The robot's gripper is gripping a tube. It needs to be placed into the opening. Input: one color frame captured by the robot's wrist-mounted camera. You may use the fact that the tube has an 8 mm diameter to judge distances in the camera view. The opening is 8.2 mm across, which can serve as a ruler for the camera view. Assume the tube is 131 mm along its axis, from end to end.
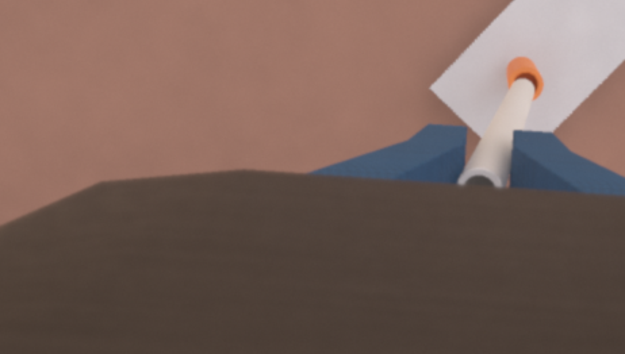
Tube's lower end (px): (522, 90)
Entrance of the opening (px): (525, 84)
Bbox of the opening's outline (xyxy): [514, 72, 537, 96]
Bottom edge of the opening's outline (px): (525, 96)
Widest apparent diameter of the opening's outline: 24 px
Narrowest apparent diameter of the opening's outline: 23 px
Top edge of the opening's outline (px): (526, 72)
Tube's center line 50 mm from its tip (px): (512, 114)
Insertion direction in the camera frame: [0.03, -0.19, 0.98]
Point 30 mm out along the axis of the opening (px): (529, 95)
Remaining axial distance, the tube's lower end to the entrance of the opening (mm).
Hard to tell from nearly end-on: roughly 0 to 19 mm. A look from the side would settle it.
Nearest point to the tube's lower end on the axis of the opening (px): (527, 88)
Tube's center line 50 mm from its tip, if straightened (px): (528, 113)
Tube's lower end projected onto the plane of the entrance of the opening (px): (521, 86)
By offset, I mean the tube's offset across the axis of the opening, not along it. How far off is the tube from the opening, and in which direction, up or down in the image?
0.7 mm down
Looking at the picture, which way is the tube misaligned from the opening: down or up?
Down
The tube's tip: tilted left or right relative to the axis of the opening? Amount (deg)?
Right, 5.0°
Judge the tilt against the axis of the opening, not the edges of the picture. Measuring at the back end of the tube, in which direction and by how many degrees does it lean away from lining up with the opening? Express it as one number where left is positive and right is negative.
+5.0°
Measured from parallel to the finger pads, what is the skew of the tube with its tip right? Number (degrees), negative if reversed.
+4.8
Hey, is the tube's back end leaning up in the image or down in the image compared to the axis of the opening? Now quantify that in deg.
Down, 0.5°
